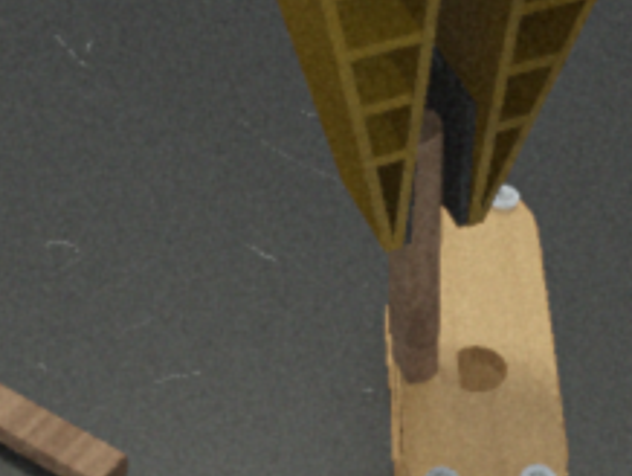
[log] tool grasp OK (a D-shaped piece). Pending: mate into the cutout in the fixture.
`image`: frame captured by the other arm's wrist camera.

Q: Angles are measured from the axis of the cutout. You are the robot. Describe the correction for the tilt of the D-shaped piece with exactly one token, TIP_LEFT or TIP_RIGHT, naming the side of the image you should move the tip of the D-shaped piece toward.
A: TIP_LEFT
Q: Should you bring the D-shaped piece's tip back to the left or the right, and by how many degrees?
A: The left, 2°
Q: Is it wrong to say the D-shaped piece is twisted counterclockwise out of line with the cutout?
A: No
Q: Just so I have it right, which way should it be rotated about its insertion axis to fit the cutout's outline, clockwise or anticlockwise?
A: Clockwise
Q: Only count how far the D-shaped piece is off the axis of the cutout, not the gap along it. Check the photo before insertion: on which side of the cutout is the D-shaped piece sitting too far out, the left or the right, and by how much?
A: The left, 10.5 mm
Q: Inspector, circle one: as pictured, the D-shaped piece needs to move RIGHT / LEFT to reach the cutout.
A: Right
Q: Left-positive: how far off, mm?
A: 10.5 mm
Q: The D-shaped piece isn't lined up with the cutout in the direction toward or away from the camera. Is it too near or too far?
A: Too near
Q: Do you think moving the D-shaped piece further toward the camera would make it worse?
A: Yes
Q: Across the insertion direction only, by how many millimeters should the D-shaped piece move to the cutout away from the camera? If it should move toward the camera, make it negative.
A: +1.0 mm
